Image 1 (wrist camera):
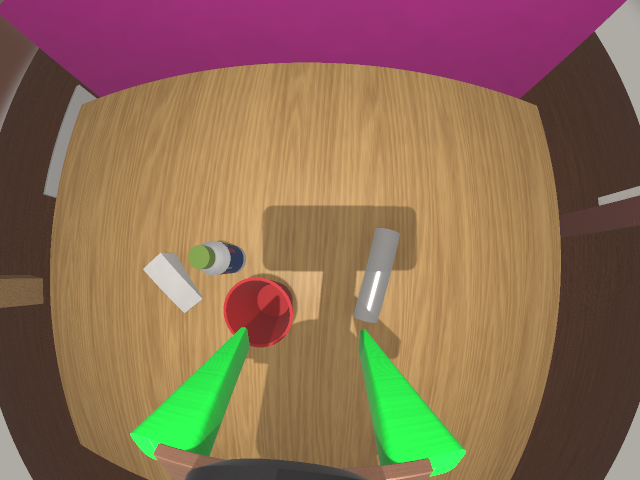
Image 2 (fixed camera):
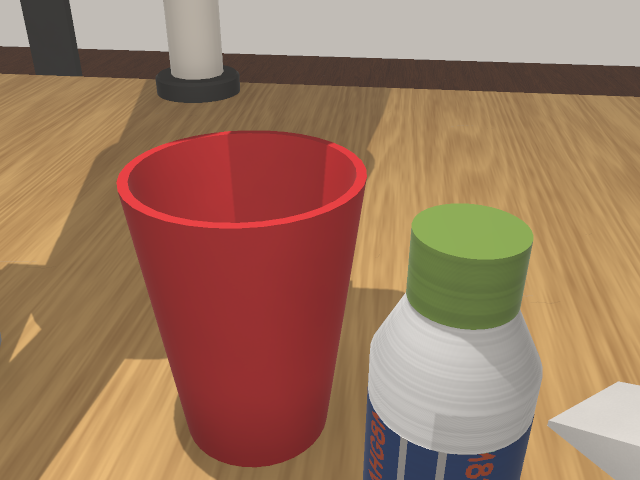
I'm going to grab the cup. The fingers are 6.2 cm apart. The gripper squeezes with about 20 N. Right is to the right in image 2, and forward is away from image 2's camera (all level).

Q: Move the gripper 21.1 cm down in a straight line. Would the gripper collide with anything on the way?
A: Yes
